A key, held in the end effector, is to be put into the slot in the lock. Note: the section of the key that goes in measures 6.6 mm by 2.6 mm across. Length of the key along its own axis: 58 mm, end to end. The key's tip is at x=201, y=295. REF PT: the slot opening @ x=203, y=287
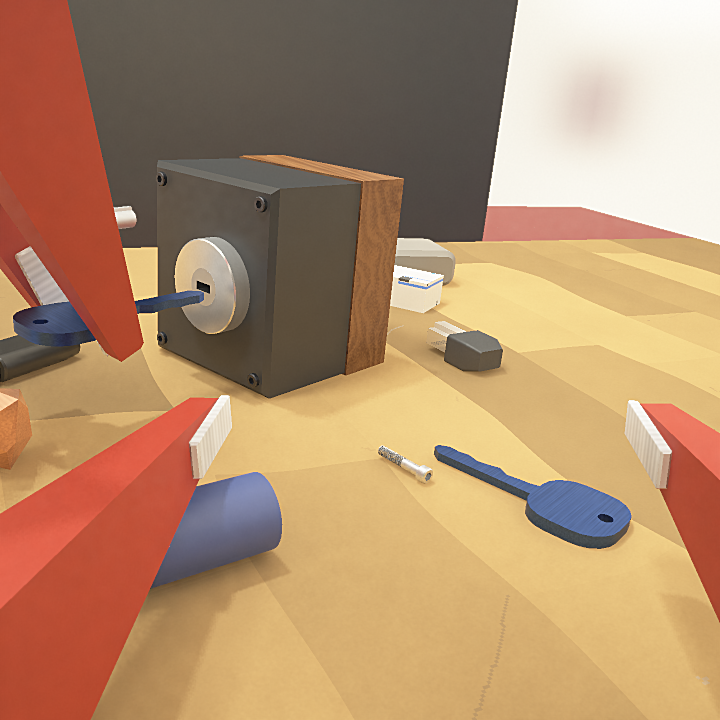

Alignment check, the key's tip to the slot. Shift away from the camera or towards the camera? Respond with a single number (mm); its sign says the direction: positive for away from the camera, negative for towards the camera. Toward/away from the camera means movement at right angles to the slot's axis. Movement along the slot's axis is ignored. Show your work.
Leading end at x=201, y=295, slot at x=203, y=287
Gap along the axis ≈ 6.3 mm
Pushed straight in, it lands at x=217, y=292
Its miss has a component of 12.7 px towards the camera
Scale that way ≈ 1.88 px/mm
Offset = 12.7 / 1.88 = 6.8 mm
Answer: 6.8
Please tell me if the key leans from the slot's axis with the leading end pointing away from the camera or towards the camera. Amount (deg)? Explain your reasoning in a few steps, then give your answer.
If it were straight, the key would be seen about 53° from end-on
It's seen about 54° from end-on
Its tail end leans 54 - 53 = 1° away from the camera, so its leading end points towards the camera
Answer: towards, 1°
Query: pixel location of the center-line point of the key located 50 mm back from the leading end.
x=52, y=325
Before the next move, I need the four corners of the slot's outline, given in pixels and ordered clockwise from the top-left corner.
x=196, y=280, x=210, y=285, x=209, y=293, x=196, y=288
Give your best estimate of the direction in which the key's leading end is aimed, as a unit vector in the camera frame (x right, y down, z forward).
[0.66, -0.23, 0.72]
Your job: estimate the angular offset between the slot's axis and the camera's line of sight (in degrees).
53°
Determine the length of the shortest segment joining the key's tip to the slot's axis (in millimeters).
7.2 mm
